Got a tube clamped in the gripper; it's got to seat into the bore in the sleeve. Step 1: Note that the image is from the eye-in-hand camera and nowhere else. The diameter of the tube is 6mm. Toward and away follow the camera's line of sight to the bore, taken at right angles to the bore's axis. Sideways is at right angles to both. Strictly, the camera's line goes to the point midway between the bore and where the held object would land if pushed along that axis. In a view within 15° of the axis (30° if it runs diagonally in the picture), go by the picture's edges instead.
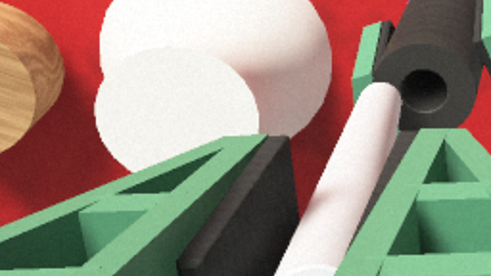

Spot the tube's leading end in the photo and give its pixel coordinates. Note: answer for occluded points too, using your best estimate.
(380, 103)
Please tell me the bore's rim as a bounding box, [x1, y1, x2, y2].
[400, 70, 447, 111]
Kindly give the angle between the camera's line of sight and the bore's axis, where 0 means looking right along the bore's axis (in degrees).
27
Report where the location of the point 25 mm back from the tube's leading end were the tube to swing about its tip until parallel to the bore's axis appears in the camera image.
(338, 198)
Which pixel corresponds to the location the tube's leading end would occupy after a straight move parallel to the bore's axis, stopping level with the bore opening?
(384, 93)
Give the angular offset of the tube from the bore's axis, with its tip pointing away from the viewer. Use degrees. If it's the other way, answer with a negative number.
20
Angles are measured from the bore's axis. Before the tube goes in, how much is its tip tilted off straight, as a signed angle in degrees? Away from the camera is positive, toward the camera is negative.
+20°
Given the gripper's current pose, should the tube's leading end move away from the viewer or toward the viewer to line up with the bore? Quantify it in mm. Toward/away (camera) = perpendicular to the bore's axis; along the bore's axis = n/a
2.6 mm toward
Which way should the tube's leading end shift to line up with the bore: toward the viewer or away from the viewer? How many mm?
2.6 mm toward
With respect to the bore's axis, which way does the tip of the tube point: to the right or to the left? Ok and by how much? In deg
2 deg left
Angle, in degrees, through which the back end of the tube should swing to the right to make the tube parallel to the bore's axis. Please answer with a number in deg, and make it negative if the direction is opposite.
-2
